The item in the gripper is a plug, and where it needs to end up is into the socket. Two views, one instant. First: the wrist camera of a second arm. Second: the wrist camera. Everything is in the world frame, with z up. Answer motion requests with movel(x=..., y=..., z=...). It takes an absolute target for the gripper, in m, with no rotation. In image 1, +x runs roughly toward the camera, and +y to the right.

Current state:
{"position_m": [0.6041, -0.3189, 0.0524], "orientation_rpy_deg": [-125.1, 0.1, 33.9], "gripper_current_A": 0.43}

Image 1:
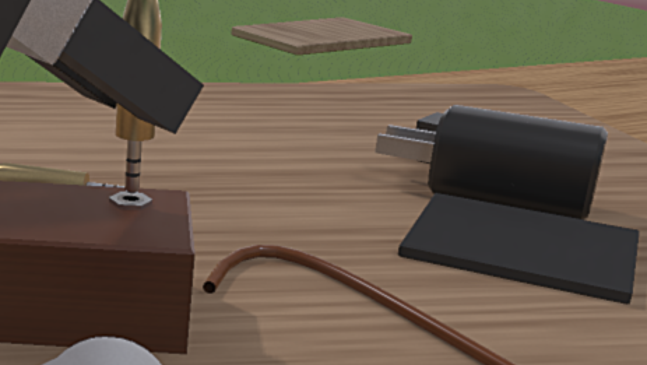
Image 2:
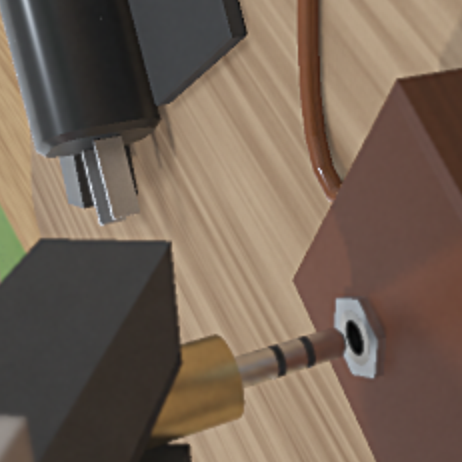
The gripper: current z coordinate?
0.0524 m

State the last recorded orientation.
[-125.1, 0.1, 33.9]

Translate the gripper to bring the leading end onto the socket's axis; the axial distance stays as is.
movel(x=0.6042, y=-0.3191, z=0.0524)

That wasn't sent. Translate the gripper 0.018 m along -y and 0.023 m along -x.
movel(x=0.5811, y=-0.3369, z=0.0524)
